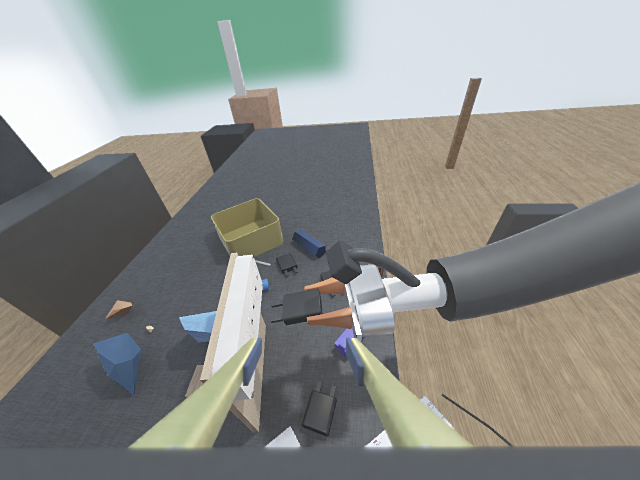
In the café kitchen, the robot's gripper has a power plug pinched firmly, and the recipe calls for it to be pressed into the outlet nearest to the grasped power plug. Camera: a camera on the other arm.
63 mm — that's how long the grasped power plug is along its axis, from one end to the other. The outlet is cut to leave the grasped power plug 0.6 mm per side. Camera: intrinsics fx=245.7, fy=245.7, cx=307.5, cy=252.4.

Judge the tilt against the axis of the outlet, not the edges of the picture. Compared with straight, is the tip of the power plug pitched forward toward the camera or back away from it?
The tip is pitched back away from the camera.

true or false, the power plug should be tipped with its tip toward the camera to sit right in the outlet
true

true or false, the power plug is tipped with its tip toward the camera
false

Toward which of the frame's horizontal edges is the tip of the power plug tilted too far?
Toward the bottom edge

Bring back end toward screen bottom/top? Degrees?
Toward screen bottom, 4°
